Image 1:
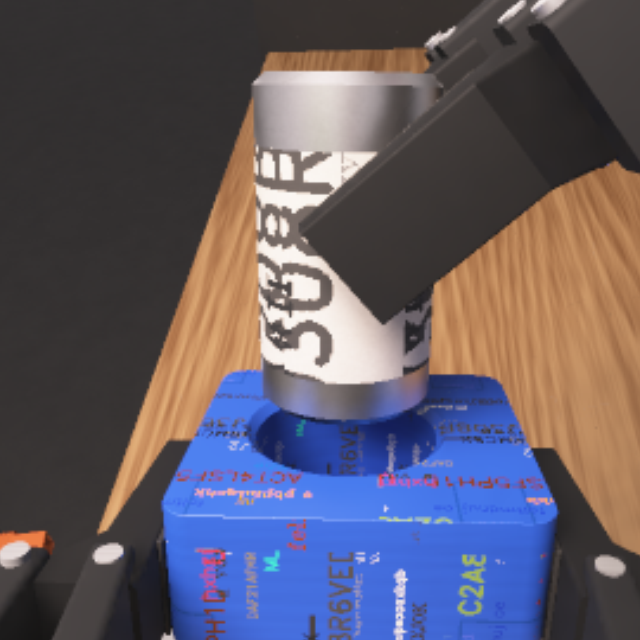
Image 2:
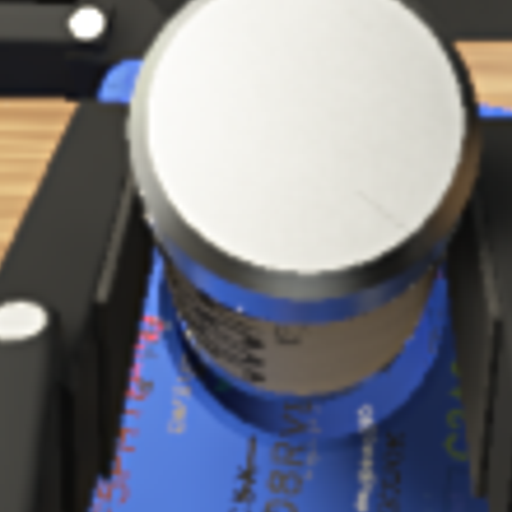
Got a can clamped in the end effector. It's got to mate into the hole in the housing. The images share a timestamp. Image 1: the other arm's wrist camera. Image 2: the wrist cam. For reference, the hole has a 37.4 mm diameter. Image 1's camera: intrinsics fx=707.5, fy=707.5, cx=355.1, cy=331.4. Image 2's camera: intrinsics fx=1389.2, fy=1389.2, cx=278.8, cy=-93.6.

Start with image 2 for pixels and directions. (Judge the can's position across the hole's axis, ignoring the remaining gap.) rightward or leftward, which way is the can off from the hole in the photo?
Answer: leftward

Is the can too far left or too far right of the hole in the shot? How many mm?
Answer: Left, 1 mm

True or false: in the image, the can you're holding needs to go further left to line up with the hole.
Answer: False
